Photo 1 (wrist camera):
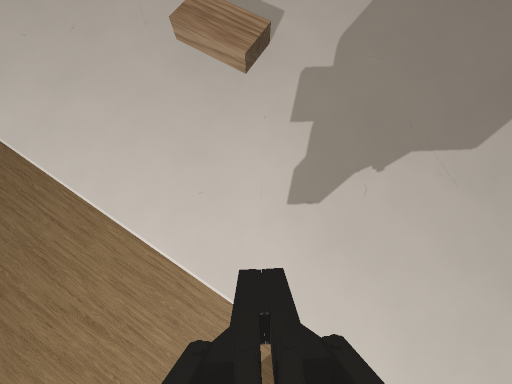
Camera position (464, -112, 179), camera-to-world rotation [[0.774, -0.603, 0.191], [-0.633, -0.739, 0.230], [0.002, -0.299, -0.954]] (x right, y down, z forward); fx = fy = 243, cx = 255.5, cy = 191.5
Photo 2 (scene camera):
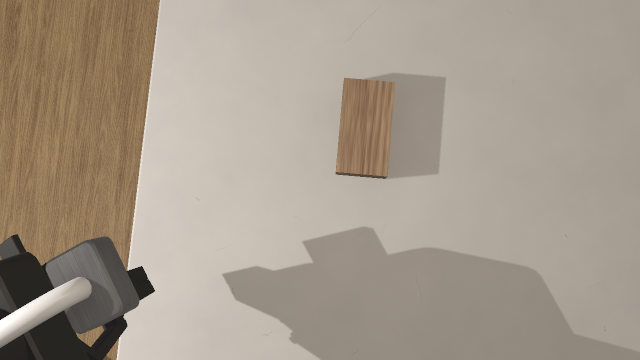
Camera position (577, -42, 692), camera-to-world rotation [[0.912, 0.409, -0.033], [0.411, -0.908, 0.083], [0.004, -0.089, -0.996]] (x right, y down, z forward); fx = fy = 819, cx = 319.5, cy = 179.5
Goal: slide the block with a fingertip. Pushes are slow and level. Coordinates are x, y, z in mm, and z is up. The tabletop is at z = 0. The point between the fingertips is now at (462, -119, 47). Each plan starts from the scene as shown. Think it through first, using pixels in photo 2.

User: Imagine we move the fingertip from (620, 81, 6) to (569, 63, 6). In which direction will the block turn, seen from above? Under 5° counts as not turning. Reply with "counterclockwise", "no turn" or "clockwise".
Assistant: Center of mass: (365, 128)
Path: (423, 140) to (359, 134)
Looking along the push, its line passes 5 mm left of the center of mass.
Pushing on the left turns it clockwise.
Answer: clockwise

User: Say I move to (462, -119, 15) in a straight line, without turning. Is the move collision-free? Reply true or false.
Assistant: Path of the gripper's tip: (142, 282) to (150, 281)
Height above the table: 47 mm to 15 mm
Nothing is in the way.
Answer: true

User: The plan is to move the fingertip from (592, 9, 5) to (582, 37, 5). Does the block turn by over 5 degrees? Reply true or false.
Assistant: Center of mass: (365, 128)
Path: (358, 204) to (361, 169)
The line of the push goes through the center of mass.
That leaves almost no lever to turn it.
Answer: false

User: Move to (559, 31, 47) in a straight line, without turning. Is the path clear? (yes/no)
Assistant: Path of the gripper's tip: (142, 282) to (334, 158)
Height above the table: 47 mm to 47 mm
Nothing is in the way.
Answer: yes

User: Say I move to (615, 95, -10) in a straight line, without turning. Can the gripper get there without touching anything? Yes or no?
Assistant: Path of the gripper's tip: (142, 282) to (421, 126)
Height above the table: 47 mm to -10 mm
After 175 mm, a finger hits the block at (336, 172).
Answer: No

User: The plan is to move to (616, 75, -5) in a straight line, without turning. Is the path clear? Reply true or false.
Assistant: Path of the gripper's tip: (142, 282) to (414, 146)
Height above the table: 47 mm to -5 mm
After 174 mm, a finger hits the block at (336, 172).
Answer: false

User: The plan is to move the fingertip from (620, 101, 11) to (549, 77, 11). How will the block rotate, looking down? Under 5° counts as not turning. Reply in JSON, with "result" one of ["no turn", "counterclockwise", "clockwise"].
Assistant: Center of mass: (365, 128)
Path: (433, 117) to (344, 110)
Looking along the push, its line passes 15 mm right of the center of mass.
Pushing on the right turns it counterclockwise.
Answer: {"result": "counterclockwise"}
